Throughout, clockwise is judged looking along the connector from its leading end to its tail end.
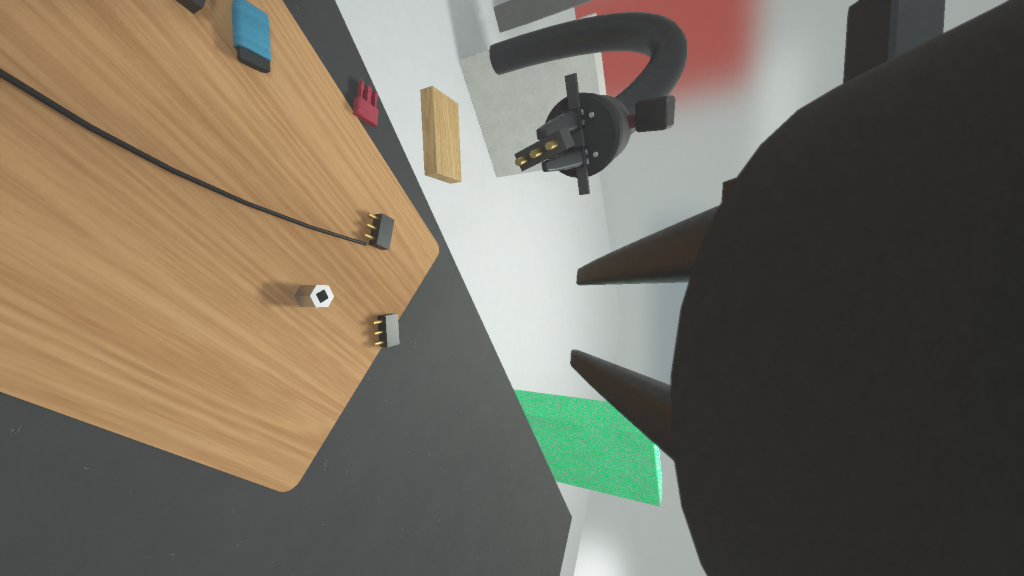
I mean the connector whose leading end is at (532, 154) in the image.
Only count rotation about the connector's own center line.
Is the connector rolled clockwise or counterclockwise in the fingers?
Counterclockwise
